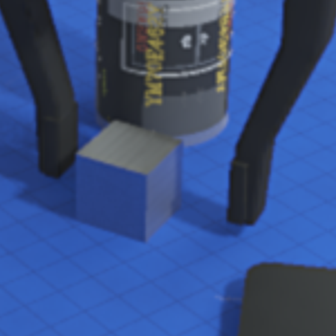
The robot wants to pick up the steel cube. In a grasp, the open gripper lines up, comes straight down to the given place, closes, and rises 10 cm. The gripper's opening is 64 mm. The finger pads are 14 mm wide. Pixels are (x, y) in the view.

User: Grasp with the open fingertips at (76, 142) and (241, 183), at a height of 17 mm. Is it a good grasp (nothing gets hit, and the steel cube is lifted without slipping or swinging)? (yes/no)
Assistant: yes
